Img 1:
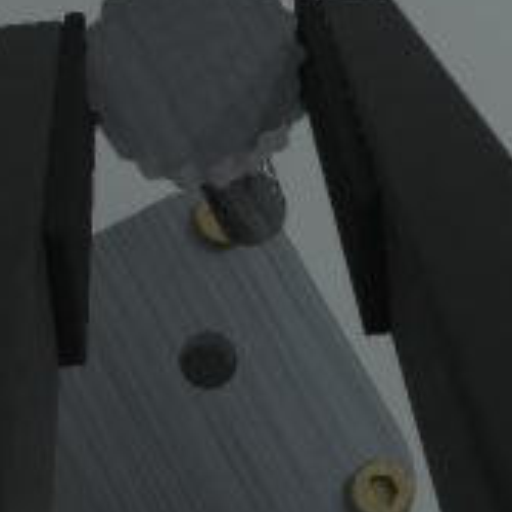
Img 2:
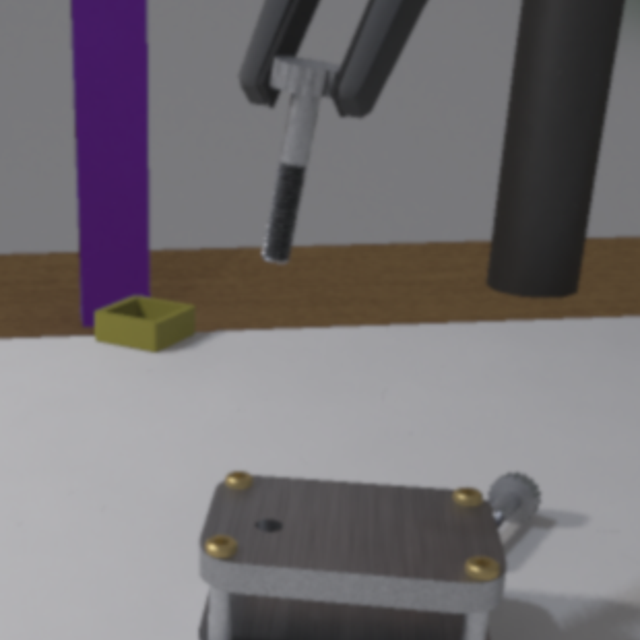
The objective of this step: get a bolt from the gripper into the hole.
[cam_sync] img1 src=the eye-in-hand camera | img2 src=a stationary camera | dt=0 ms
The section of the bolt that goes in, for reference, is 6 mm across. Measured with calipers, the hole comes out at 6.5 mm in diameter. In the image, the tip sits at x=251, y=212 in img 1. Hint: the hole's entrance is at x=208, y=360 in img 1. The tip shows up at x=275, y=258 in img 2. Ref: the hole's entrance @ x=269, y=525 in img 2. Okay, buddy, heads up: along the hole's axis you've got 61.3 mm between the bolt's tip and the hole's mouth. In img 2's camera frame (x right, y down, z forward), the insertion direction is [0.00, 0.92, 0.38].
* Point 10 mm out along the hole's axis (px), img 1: x=211, y=340
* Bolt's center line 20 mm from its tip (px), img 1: x=224, y=143
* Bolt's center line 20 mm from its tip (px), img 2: x=293, y=161
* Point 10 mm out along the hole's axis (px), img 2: x=271, y=485
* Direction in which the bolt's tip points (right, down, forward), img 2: [-0.13, 0.88, 0.45]
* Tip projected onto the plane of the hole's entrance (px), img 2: x=265, y=523
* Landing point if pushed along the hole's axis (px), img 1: x=220, y=363
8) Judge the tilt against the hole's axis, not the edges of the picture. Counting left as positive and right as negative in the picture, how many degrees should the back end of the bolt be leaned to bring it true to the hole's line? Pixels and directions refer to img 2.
8.2°
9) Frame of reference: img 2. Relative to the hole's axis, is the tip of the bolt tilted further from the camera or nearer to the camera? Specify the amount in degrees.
3.6 degrees further
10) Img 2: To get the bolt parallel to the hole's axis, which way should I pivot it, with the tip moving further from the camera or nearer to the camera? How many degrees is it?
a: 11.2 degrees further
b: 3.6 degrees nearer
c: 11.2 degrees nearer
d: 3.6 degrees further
b
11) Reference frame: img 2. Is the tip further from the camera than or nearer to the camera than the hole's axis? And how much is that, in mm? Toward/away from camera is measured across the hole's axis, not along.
1.1 mm further
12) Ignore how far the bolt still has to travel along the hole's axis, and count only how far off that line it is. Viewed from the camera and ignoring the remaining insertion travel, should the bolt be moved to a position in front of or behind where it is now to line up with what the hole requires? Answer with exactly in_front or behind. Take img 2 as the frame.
in_front
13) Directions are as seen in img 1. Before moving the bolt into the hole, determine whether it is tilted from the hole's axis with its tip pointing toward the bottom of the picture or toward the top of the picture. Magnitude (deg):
1.4 degrees up
